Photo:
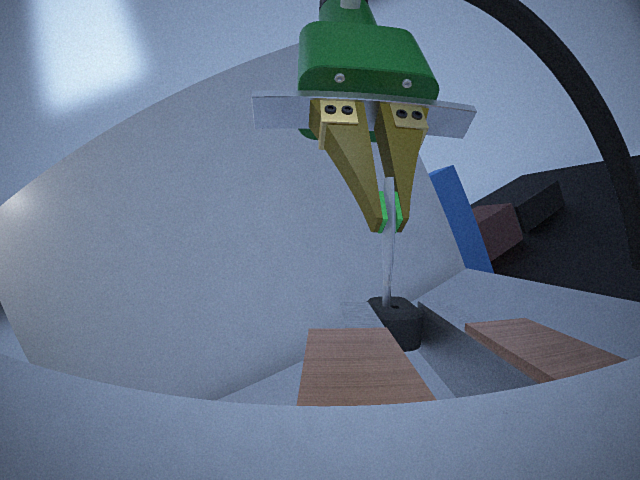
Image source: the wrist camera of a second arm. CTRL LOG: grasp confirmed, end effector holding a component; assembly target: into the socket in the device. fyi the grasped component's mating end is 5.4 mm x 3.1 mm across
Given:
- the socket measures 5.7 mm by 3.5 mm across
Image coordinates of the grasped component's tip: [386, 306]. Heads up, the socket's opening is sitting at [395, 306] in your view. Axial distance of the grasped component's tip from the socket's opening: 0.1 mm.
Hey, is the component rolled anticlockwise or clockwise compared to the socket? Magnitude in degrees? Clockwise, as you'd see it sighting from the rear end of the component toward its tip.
Unclear from this view: somewhere between 3 degrees anticlockwise and 40 degrees anticlockwise. I'd look again from closer, or from another side.

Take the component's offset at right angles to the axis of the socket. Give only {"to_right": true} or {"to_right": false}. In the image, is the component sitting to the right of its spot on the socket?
{"to_right": false}

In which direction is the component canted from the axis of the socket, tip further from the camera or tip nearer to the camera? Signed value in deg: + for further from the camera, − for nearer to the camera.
0

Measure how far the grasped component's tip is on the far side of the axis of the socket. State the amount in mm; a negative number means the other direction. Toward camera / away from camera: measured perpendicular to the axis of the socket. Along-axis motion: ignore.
0

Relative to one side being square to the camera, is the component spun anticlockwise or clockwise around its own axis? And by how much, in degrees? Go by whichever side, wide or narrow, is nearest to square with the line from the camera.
Can't tell exactly from this view: somewhere between 14 degrees anticlockwise and 51 degrees anticlockwise. I'd look again from closer, or from another side.

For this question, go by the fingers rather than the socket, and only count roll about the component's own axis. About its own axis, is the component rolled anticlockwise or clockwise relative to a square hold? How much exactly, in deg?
Hard to tell from this view: somewhere between 1 degree clockwise and 36 degrees anticlockwise. A closer look or another angle would help.
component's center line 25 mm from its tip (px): [388, 246]
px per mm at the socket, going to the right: 2.4
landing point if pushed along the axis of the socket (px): [386, 306]
